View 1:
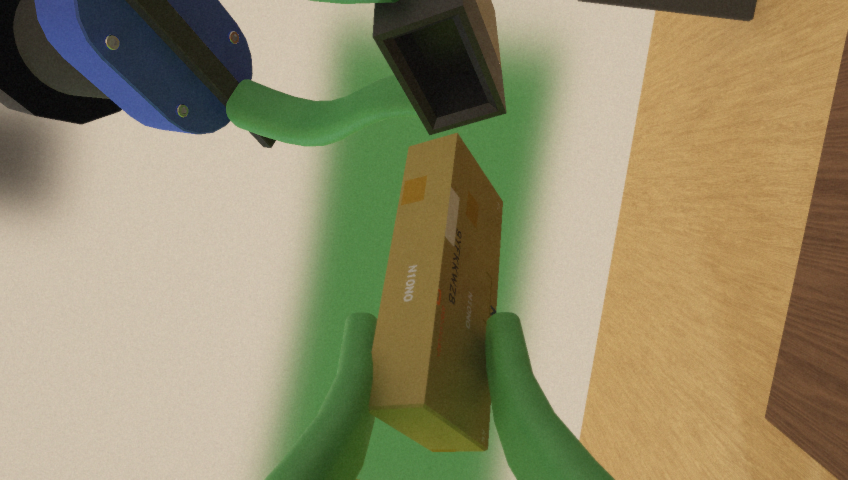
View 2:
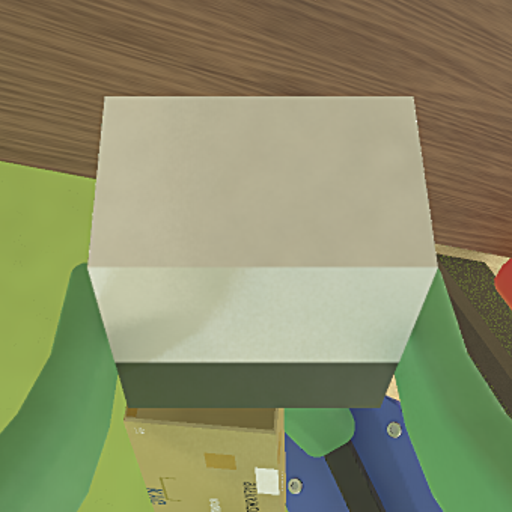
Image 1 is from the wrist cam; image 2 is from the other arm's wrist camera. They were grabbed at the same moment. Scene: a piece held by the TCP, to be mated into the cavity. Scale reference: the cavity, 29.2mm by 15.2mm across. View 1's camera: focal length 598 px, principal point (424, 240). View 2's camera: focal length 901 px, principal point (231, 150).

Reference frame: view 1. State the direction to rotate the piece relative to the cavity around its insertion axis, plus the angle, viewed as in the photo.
clockwise, 6°
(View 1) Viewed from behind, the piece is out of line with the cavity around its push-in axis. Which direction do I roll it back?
Clockwise
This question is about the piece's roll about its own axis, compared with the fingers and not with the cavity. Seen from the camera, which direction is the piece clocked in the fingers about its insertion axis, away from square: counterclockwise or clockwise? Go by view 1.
counterclockwise
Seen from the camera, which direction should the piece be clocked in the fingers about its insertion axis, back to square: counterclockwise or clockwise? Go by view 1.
clockwise
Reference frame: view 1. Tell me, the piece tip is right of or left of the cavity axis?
Right
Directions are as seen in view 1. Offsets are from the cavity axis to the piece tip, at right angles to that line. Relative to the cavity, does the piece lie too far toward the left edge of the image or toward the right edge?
It lies too far toward the right edge.
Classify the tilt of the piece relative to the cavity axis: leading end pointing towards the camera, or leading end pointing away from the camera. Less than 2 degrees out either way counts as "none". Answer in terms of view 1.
none
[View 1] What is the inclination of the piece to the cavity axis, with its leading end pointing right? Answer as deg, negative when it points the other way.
7
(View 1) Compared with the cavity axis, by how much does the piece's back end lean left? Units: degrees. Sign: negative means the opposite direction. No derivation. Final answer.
7
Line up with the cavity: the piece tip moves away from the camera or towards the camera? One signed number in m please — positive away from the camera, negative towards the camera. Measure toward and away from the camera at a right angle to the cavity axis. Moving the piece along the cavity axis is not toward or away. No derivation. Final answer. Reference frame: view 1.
-0.0078
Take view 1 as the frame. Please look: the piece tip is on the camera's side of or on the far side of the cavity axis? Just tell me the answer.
Far side
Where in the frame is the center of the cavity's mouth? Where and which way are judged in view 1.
(444, 77)
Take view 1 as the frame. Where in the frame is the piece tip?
(458, 173)
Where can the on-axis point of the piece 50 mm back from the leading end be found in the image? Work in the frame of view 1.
(435, 367)
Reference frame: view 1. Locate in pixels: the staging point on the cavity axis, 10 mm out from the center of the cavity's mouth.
(445, 105)
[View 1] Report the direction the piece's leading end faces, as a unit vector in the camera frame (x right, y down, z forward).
[0.12, -0.83, 0.55]
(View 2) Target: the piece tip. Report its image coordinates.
(203, 392)
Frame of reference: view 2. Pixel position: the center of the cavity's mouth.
(253, 334)
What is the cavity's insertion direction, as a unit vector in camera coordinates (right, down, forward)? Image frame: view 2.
[0.00, -0.57, -0.82]
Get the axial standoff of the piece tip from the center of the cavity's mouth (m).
0.0252 m
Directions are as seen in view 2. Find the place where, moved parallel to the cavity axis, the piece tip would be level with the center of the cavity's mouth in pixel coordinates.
(199, 335)
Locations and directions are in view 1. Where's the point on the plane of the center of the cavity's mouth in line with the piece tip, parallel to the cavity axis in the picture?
(454, 99)
